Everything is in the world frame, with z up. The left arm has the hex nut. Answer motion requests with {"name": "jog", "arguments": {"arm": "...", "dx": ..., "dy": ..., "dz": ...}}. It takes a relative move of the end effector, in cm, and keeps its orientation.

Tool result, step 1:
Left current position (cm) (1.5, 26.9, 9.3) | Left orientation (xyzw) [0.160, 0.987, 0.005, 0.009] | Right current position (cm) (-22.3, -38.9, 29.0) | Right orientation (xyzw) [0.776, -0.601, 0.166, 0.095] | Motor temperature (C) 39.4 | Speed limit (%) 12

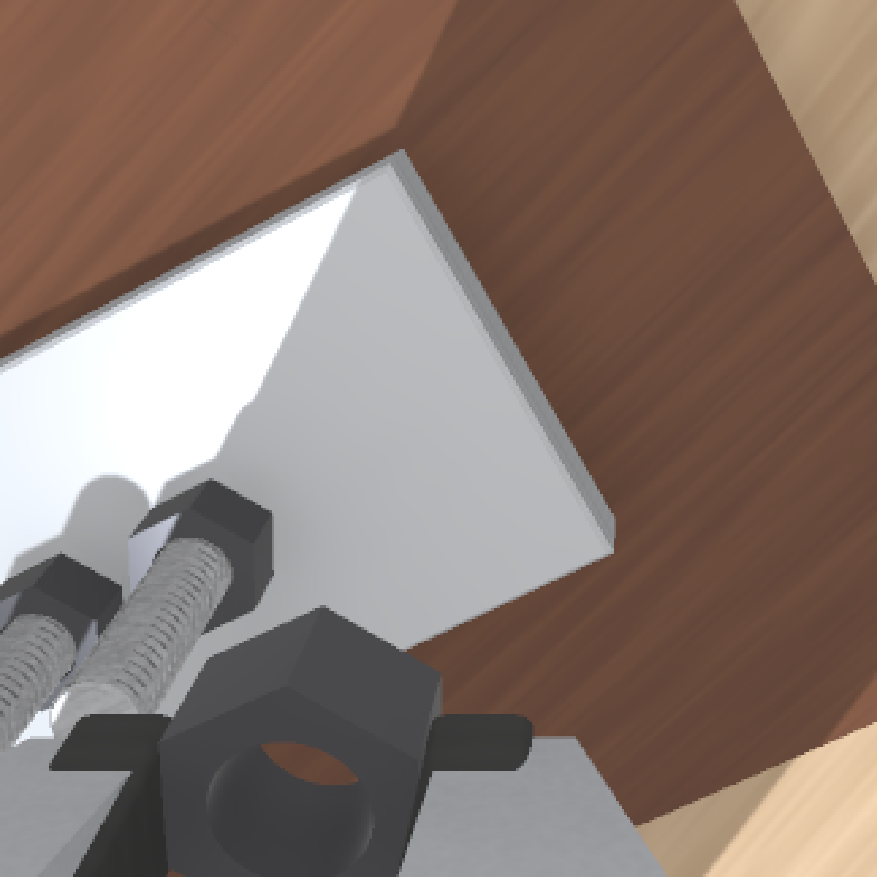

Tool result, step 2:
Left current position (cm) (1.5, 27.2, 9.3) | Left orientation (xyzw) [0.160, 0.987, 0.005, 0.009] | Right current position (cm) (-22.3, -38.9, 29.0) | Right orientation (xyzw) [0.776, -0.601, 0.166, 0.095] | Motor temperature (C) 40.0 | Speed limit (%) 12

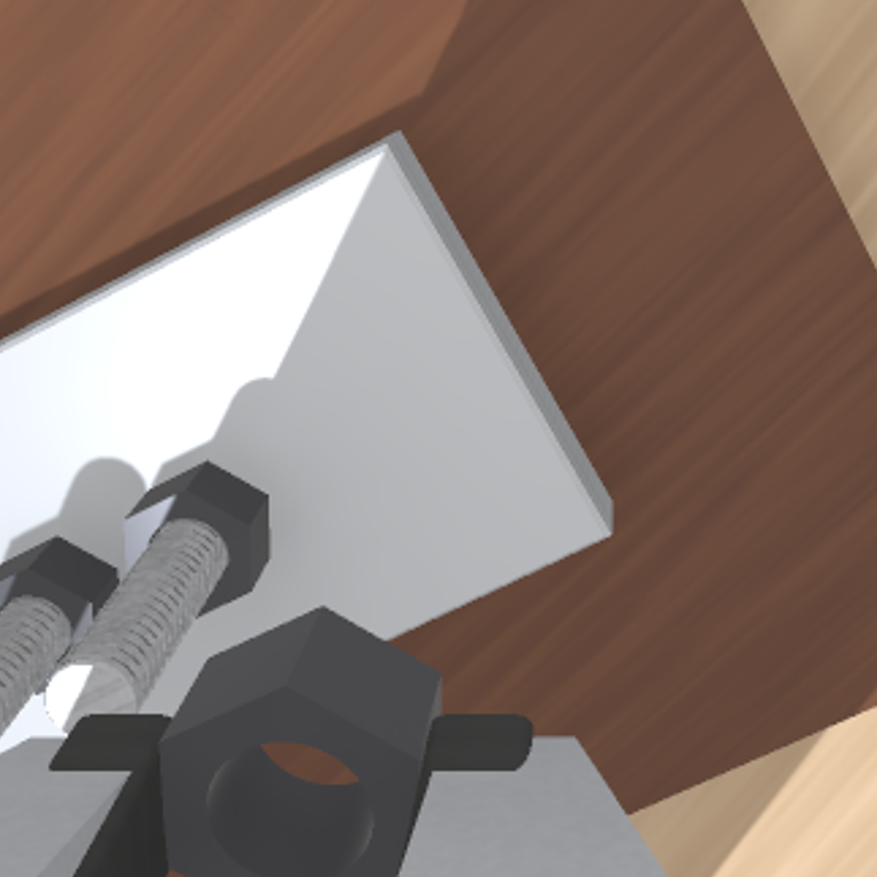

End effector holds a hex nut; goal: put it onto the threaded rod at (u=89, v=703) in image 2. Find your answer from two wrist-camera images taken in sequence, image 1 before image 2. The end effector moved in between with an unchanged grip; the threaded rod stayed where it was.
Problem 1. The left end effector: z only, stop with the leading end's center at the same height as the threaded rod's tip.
{"name": "jog", "arguments": {"arm": "left", "dx": 0.0, "dy": 0.0, "dz": -3.7}}
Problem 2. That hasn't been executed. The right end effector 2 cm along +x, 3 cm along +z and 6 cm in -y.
{"name": "jog", "arguments": {"arm": "right", "dx": 2.0, "dy": -6.0, "dz": 3.0}}
